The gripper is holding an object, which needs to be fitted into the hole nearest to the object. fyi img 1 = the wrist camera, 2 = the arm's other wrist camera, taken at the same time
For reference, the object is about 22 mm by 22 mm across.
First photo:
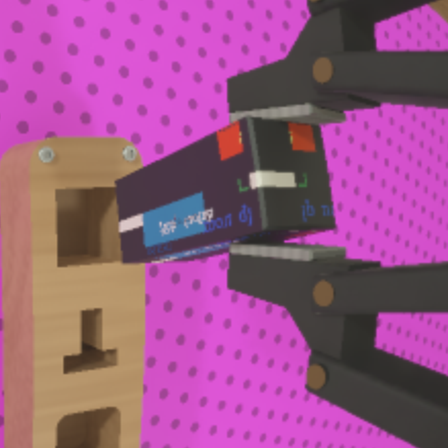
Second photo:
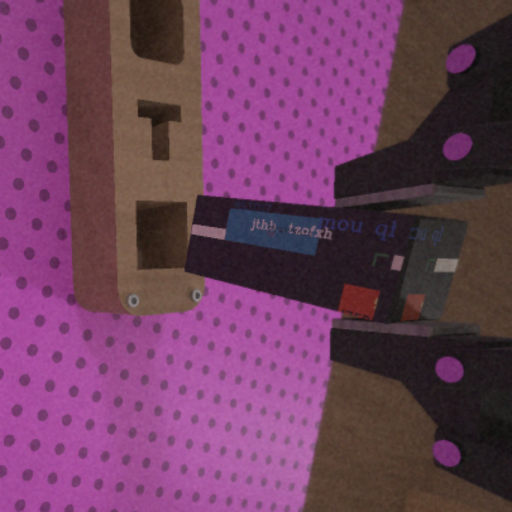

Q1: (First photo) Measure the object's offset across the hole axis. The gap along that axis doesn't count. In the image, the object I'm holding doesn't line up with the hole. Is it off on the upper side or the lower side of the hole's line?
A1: upper

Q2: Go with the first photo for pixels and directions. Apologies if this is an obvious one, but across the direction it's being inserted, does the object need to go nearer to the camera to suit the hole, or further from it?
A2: nearer

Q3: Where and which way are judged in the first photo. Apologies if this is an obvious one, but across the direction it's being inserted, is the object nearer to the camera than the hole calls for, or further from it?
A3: further

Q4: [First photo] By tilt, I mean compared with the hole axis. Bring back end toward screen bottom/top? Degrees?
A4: Toward screen bottom, 12°

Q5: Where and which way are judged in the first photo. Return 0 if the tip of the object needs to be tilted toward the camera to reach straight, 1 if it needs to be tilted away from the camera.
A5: 0

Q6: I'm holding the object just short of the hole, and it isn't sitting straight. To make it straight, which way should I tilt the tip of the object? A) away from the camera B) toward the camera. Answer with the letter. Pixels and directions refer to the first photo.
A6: B

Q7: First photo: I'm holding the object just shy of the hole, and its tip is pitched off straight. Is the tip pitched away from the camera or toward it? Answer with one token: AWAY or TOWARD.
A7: AWAY

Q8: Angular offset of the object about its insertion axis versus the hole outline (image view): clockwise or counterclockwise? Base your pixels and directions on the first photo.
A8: clockwise

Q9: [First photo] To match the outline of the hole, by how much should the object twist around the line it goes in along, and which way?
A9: Anticlockwise, 3°.

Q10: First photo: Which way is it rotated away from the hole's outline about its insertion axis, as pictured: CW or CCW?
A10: CW
